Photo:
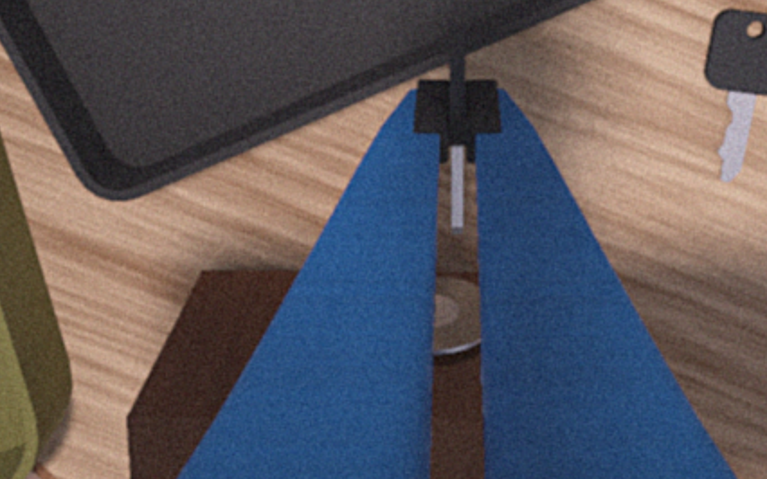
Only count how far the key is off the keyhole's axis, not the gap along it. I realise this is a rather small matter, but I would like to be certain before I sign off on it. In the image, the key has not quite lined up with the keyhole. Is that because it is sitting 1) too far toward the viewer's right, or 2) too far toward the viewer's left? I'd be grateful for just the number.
1
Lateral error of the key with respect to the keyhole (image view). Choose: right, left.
Right
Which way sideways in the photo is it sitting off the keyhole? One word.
right
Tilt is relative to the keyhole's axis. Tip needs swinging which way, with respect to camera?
Toward the camera.
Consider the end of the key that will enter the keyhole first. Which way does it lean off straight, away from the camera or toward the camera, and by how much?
Away from the camera, 7.1°
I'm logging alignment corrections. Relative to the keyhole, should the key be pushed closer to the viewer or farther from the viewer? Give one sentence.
It should be pushed farther from the viewer.
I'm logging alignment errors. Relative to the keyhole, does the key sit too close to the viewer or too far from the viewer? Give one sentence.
It sits too close to the viewer.
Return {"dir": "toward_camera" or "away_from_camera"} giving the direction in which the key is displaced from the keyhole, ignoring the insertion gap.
{"dir": "toward_camera"}
